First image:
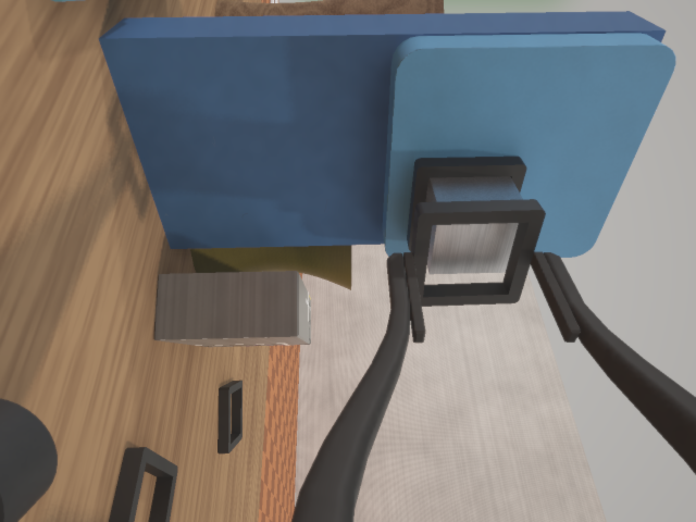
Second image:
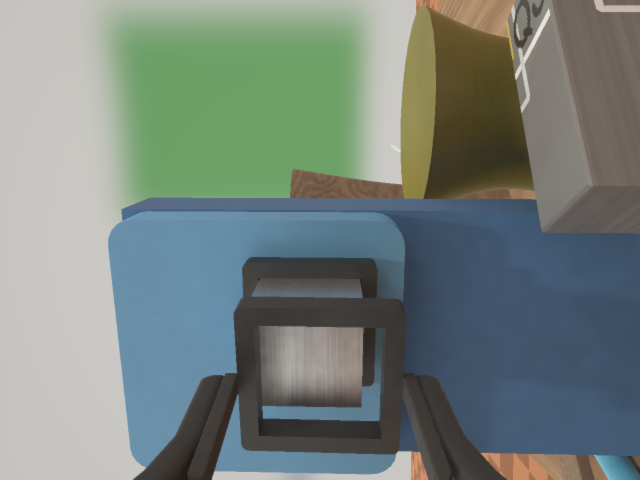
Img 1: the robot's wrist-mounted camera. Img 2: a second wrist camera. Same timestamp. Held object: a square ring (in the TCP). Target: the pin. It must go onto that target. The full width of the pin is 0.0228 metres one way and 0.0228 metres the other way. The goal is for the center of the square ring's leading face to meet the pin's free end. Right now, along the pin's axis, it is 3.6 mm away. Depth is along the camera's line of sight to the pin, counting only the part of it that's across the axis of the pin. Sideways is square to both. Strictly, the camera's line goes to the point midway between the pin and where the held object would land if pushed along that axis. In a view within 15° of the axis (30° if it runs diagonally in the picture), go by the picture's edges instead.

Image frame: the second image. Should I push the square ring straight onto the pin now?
No. Swing the square ring's back end 3° toward the camera, pivoting on its leading end. Move the square ring 3.1 mm left. Then guide it straight on.
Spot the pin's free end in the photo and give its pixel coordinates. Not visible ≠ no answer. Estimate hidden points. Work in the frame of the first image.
(475, 242)
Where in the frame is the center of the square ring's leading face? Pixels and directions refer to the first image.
(467, 249)
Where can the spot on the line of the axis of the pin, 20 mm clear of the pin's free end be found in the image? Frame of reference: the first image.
(495, 295)
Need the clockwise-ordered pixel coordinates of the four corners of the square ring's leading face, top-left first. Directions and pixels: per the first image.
(415, 201), (539, 198), (512, 290), (406, 294)
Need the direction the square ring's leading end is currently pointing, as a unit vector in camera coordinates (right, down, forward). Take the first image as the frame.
[-0.04, -0.62, 0.78]
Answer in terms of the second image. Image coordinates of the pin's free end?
(306, 356)
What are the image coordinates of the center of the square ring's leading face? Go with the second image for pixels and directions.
(320, 368)
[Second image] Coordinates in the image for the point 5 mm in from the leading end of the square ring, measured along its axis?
(319, 383)
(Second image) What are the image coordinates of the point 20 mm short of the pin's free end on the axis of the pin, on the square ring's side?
(299, 415)
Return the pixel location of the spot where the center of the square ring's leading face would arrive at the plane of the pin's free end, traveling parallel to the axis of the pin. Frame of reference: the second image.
(321, 359)
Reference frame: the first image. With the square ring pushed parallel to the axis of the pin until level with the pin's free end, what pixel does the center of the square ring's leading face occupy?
(464, 241)
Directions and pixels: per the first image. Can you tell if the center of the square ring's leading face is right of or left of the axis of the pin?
Left
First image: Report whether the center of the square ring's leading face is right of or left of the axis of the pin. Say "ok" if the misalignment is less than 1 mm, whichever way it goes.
Left
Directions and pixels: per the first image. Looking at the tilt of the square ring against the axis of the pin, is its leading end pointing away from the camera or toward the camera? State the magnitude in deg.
3° away
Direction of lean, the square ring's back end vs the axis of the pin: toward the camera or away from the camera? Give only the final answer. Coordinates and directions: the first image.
Toward
